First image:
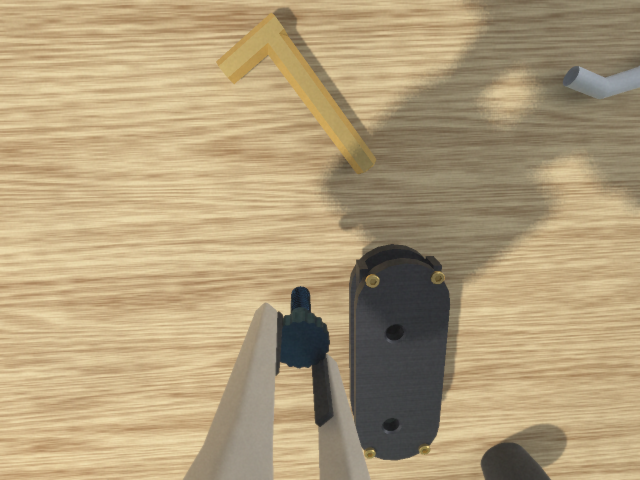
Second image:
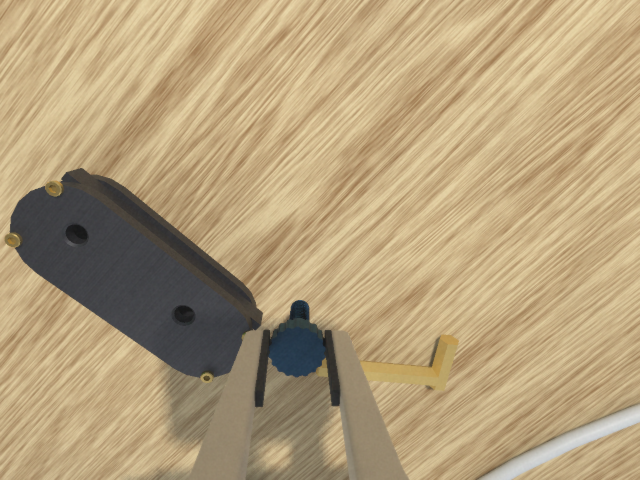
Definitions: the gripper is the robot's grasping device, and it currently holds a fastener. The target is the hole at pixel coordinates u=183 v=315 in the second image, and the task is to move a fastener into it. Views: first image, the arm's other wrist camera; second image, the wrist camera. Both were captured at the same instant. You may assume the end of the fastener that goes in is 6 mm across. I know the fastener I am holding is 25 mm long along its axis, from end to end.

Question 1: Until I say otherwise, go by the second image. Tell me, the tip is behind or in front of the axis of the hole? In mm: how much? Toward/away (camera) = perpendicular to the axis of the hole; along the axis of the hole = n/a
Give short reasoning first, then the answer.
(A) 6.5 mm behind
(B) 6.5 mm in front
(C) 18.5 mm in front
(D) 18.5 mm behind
The second image: tip at [300, 308], hole at [183, 315]
The first image: tip at [300, 294], hole at [395, 333]
Let g be the gap along the axis, d the offset away from the second image's camera, and s the offset to the right in the second image
s ≈ 35.4 mm
In the second image it looks -16.3 mm out along the axis: 0.55 g + 0.82 d - 0.19 s = -16.3
In the first image it looks -21.7 mm across the axis (right is positive): 1.0 d - 0.09 s = -21.7
Solving: g = 10.2 mm, d = -18.5 mm
So: C
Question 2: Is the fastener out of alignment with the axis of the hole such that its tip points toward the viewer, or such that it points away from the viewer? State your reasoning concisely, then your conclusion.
If it were straight, the fastener would be seen about 29° from end-on
It's seen about 26° from end-on
Its tail end leans 29 - 26 = 3° toward the viewer, so its tip points away from the viewer
So: Away
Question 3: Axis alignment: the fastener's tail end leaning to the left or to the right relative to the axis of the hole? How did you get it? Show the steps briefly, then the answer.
Tip at [300, 308]
20 mm back along its center line: [297, 342]
If it were straight, that would be at [300, 345]
The difference has a component of 3.9 px to the left
At about 3.76 px/mm, that's 3.9 / 3.76 = 1.0 mm
Its tail end leans asin(1.0 / 20) = 3° that way, so its tip points to the right
So: Left
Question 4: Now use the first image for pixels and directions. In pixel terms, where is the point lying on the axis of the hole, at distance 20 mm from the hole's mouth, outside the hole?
[411, 369]
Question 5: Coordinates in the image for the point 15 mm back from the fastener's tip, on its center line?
[300, 322]
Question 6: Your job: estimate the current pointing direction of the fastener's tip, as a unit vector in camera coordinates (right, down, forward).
[-0.05, -0.38, 0.92]
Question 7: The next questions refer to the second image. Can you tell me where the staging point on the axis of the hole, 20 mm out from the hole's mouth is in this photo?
[164, 350]
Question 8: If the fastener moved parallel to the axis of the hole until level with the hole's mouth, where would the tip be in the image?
[299, 292]
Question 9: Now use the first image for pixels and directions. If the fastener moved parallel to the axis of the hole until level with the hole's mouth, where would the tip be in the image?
[300, 279]
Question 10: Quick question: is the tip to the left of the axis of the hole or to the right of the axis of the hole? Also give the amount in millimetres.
26.8 mm left
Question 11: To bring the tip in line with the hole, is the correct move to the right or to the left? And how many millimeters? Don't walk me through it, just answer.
26.8 mm right
